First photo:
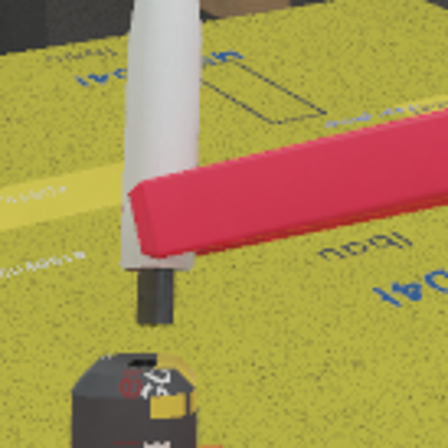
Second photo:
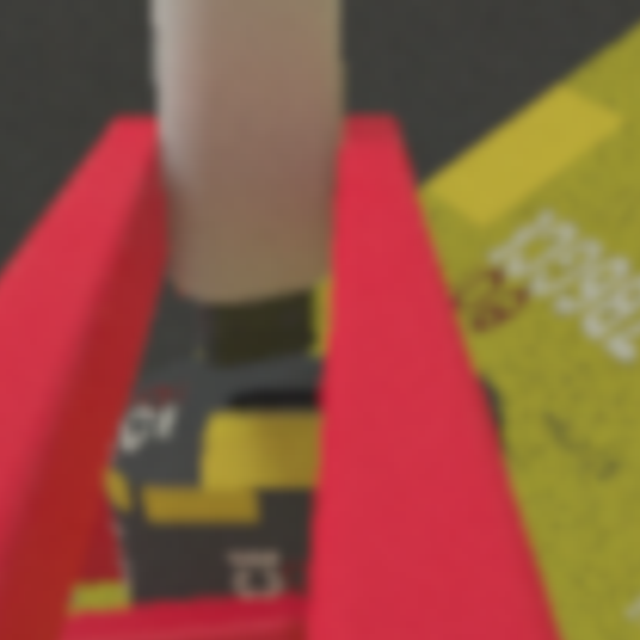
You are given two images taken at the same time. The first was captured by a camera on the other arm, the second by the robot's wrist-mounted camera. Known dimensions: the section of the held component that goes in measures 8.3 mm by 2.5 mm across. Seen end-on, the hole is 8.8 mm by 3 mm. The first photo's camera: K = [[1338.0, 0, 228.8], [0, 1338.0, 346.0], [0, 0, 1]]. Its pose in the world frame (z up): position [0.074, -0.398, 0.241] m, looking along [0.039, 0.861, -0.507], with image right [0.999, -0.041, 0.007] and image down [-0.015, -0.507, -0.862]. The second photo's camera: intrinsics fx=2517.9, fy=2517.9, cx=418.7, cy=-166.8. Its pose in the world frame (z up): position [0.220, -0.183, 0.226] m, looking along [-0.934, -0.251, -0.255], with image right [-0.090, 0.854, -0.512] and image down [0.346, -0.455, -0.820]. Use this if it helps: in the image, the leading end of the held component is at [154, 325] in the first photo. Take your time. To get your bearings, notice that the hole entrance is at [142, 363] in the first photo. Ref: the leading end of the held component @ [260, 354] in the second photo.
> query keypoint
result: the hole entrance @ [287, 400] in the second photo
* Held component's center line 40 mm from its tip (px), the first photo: [166, 7]
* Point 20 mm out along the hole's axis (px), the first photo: [139, 204]
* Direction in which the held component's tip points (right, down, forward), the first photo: [-0.04, 1.00, -0.01]
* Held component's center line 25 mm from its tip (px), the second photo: [248, 32]
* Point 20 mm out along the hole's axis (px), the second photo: [250, 145]
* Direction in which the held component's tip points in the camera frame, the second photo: [0.01, 0.92, 0.40]
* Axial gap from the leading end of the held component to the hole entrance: 4.8 mm
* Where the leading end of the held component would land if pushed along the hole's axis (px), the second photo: [269, 414]
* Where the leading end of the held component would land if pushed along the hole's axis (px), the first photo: [155, 364]
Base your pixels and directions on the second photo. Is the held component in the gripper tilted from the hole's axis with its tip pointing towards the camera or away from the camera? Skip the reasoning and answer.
Away
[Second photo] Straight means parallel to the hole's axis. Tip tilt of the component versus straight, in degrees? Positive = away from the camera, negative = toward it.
+4°
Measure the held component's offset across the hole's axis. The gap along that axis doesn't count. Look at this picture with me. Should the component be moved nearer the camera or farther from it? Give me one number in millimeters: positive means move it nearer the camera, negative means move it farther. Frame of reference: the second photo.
-1.4 mm
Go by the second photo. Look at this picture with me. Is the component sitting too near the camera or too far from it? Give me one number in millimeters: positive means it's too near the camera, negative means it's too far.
+1.4 mm
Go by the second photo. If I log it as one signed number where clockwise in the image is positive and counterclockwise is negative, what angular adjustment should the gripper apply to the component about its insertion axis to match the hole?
25°
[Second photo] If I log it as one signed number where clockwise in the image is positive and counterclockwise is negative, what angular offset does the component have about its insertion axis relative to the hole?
-25°
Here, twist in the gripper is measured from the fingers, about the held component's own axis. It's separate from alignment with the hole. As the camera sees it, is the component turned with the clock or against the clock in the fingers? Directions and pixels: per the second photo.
against
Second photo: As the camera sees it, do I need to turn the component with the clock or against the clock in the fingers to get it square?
with
